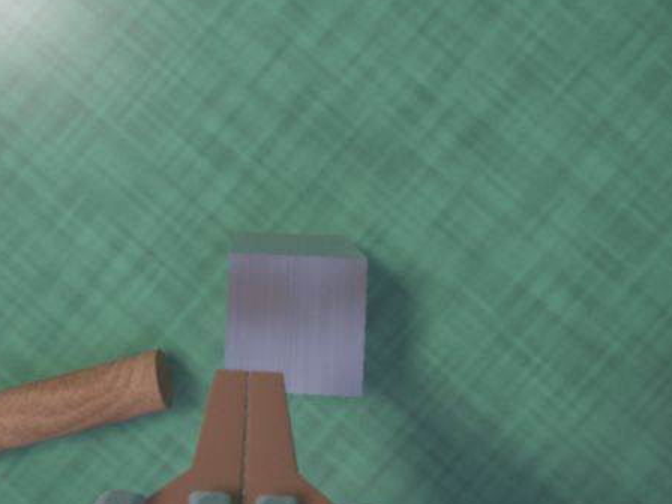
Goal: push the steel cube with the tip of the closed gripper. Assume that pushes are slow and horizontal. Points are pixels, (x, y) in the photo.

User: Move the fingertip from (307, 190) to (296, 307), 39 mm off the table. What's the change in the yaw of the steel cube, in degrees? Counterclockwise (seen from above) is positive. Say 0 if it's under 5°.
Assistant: 0
